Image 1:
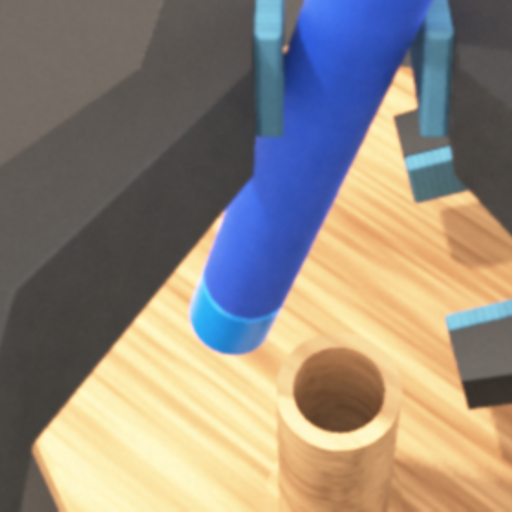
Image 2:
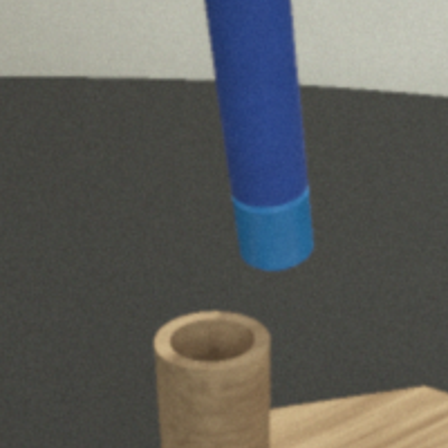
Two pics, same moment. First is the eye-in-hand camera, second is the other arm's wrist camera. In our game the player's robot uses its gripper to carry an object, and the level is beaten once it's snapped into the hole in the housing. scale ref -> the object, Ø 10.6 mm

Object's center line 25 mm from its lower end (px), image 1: (270, 225)
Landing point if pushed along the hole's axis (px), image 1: (231, 347)
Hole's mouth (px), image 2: (212, 339)
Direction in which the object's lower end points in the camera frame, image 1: [-0.21, 0.60, 0.77]

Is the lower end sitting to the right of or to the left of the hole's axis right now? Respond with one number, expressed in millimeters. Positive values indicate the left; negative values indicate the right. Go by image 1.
+14

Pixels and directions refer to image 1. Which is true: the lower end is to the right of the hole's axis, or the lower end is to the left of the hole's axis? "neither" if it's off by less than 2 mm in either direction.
Left
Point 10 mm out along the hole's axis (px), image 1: (340, 352)

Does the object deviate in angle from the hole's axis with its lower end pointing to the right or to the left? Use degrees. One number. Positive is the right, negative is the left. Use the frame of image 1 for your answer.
-13

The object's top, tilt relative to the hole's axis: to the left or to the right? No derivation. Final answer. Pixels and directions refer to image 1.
Right

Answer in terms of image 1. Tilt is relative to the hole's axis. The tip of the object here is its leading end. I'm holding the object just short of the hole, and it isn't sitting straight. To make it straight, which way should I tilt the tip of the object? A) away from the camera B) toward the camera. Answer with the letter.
B
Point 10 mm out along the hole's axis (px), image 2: (210, 275)
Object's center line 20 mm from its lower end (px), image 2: (263, 135)
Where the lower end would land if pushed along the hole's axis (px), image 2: (276, 298)

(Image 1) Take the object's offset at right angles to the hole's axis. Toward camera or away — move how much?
6 mm toward the camera.
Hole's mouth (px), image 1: (338, 389)
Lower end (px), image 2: (277, 252)
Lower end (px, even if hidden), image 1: (229, 319)

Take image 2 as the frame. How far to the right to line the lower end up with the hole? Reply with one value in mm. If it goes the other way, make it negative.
-9

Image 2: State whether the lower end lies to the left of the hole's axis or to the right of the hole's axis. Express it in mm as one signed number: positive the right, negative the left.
+9
